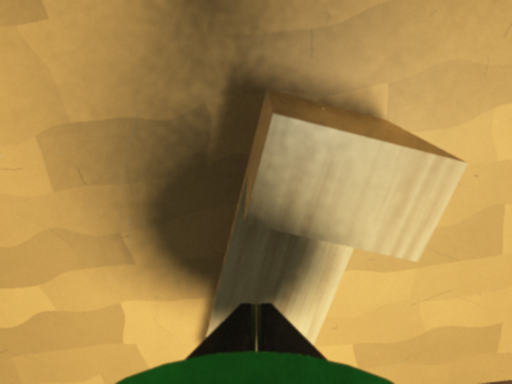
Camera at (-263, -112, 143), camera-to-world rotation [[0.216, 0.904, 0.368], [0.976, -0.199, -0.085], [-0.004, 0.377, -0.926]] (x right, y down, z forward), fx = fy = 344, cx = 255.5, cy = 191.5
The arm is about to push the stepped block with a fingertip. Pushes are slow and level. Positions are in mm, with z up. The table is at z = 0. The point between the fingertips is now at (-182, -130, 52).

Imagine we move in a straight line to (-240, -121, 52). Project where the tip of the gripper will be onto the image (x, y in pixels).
(242, 146)

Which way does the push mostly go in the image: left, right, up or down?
up

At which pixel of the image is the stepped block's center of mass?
(296, 234)

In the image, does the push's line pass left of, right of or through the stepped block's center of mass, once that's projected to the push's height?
Left of it

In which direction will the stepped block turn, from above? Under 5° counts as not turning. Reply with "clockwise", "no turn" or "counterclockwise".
clockwise

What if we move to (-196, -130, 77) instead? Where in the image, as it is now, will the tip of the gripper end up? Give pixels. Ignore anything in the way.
(243, 347)
